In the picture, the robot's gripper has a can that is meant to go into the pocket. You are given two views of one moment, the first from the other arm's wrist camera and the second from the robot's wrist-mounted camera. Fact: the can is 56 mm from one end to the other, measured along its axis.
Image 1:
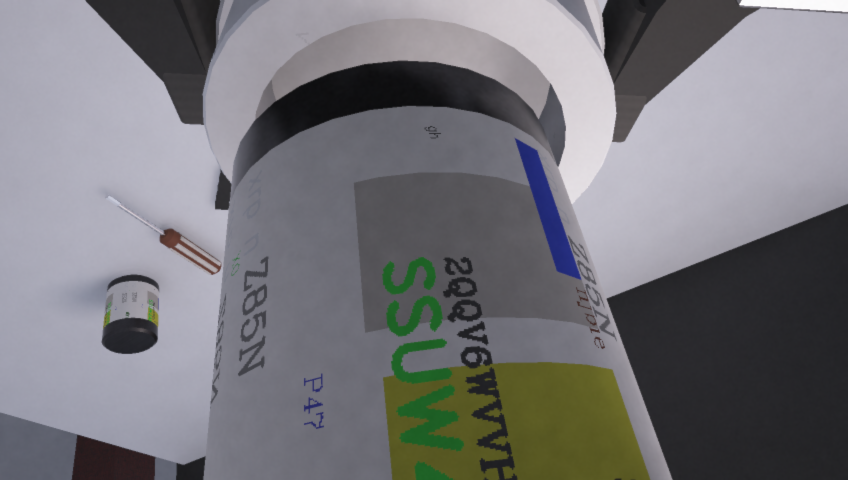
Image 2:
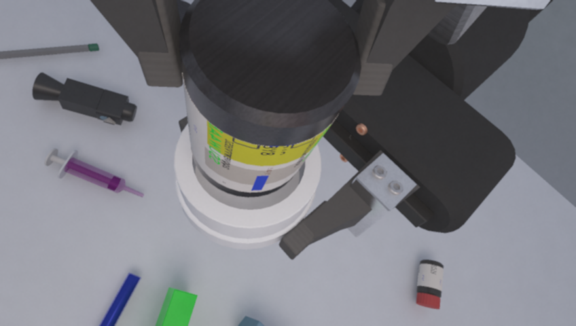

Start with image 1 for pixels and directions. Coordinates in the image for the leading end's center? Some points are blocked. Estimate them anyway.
[394, 177]
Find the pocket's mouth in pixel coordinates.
[411, 159]
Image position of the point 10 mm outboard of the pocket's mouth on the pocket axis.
[410, 217]
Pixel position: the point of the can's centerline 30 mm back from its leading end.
[425, 412]
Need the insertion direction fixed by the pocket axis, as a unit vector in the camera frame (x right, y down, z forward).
[-0.01, -0.82, 0.57]
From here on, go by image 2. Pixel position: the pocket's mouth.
[250, 156]
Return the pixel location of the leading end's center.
[248, 145]
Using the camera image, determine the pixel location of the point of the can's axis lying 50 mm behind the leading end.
[272, 55]
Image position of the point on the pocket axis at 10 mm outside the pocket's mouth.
[251, 142]
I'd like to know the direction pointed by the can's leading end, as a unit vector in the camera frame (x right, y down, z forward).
[-0.21, 0.35, 0.91]
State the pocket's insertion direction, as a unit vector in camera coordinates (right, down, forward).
[-0.15, 0.46, 0.88]
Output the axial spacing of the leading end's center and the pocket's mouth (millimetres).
4 mm
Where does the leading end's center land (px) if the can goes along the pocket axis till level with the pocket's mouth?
[247, 151]
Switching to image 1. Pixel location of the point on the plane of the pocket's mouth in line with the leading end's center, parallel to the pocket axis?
[394, 155]
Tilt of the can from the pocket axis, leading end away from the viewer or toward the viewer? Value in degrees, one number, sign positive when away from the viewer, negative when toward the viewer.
-2
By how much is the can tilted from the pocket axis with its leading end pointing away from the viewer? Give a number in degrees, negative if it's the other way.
-2
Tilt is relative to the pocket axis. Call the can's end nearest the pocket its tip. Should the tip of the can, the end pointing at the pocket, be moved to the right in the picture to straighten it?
Yes
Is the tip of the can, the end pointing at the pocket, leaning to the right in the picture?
No
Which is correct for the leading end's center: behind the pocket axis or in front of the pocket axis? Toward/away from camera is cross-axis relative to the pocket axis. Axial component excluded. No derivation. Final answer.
In front
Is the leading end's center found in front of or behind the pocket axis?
In front
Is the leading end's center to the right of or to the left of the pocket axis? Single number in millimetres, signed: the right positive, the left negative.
-2
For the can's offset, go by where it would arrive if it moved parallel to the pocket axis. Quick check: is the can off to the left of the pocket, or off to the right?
It's off to the left.
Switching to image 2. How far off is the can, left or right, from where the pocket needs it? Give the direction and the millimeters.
1 mm left
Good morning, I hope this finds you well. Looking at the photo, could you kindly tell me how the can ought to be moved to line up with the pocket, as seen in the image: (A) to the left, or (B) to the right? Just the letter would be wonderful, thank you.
B
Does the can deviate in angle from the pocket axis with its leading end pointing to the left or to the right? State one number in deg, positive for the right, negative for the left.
-4
